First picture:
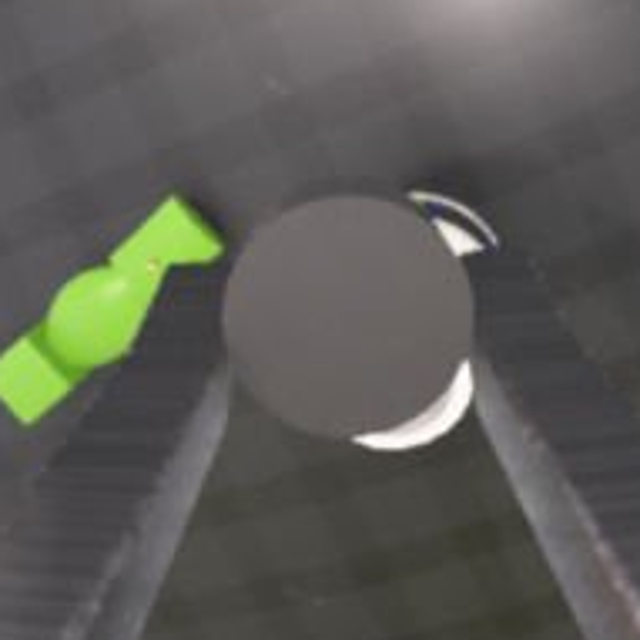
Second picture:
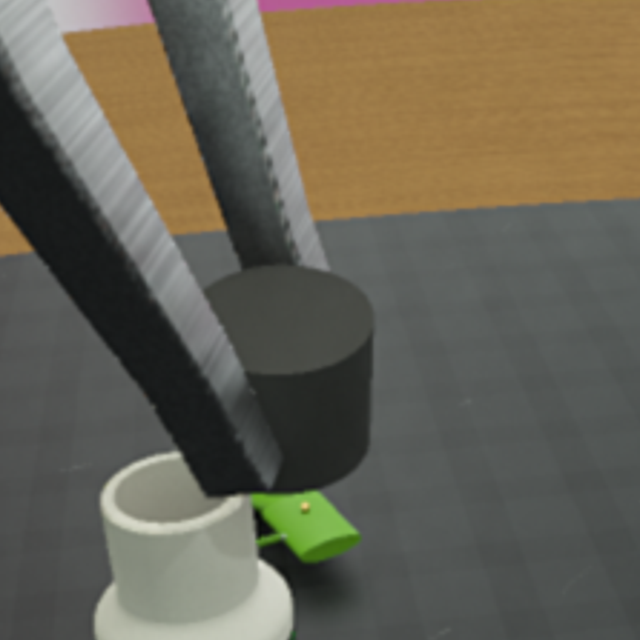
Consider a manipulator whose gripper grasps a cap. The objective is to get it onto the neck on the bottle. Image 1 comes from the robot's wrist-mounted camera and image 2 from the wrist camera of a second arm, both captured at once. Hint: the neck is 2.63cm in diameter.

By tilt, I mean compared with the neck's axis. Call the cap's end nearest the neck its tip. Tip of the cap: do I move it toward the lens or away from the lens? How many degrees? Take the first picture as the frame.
Toward the lens, 9.2°

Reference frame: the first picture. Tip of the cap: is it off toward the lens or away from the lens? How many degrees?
Away from the lens, 9.2°

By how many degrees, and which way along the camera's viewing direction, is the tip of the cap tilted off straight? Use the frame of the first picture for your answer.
9.2° away from the camera

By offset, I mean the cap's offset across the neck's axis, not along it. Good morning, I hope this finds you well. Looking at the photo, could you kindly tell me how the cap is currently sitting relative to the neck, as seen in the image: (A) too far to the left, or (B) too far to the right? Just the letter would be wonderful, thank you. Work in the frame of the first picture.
A

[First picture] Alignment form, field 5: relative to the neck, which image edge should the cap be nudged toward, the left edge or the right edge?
Right edge

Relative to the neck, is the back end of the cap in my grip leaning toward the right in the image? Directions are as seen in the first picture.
Yes

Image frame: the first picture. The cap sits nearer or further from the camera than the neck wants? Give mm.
Nearer, 16.6 mm.

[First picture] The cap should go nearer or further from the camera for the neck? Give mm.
Further, 16.6 mm.

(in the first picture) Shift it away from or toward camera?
Away
